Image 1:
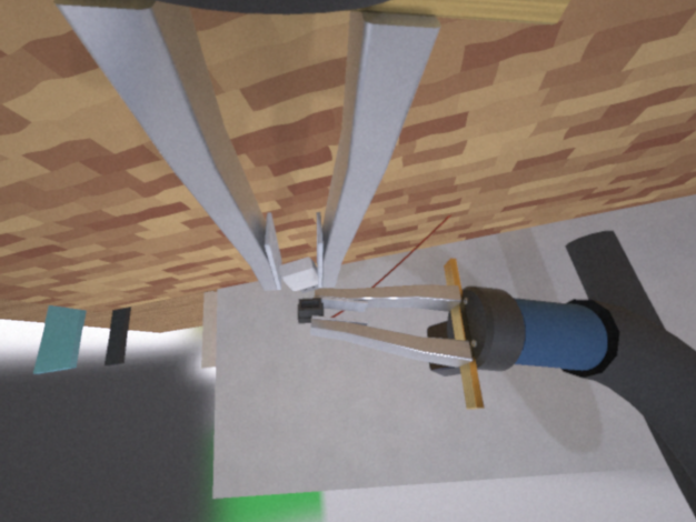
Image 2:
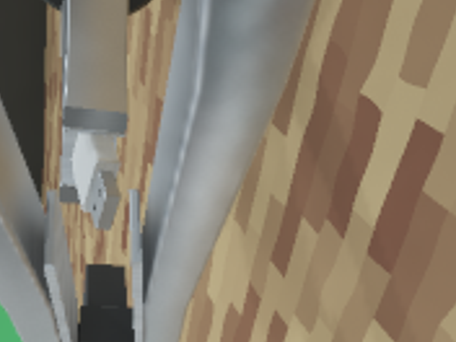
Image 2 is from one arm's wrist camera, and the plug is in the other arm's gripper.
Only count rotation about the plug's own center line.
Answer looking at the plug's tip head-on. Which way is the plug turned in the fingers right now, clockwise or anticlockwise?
clockwise

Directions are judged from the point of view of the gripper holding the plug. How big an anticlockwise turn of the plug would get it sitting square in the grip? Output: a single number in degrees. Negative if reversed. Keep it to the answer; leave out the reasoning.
-11.5

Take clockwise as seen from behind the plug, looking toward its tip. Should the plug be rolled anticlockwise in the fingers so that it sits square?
no

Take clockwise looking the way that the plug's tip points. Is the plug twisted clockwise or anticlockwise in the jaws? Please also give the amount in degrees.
anticlockwise, 11.5°

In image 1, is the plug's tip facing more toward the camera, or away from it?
away
